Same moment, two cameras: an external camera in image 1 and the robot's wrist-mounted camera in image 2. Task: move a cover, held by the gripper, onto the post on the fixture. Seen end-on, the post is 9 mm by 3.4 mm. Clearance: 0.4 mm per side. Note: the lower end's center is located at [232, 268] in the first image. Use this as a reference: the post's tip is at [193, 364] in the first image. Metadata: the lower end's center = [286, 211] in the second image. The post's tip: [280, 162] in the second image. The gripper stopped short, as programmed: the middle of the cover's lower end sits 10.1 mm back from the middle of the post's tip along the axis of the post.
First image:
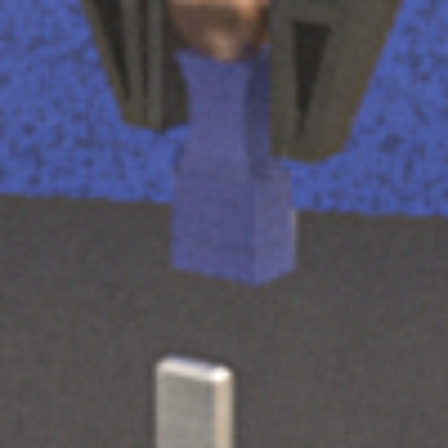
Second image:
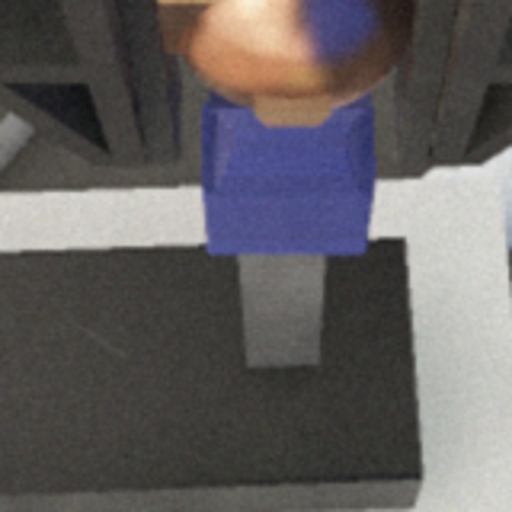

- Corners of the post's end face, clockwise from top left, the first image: [165, 360], [173, 356], [221, 368], [213, 372]
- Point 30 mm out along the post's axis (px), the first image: [192, 134]
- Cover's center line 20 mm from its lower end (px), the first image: [231, 116]
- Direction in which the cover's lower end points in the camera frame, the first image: [0.00, 0.93, 0.36]
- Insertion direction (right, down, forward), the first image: [-0.01, 0.93, 0.37]
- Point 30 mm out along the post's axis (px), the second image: [278, 4]
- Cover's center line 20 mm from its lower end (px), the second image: [289, 109]
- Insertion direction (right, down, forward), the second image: [0.00, 0.41, 0.91]
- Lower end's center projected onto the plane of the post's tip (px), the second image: [286, 253]
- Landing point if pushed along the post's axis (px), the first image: [232, 343]

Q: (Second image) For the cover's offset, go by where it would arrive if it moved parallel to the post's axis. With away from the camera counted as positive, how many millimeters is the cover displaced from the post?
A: -9.1 mm

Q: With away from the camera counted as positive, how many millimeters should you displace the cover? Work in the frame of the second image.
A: 9.1 mm

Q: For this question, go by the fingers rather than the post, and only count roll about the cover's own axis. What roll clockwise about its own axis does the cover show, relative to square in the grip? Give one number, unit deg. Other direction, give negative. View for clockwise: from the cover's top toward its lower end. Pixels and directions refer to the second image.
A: 0

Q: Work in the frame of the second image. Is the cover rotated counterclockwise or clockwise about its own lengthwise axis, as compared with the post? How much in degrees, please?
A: 2° clockwise

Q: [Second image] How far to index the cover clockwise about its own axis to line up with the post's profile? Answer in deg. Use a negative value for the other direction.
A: -2
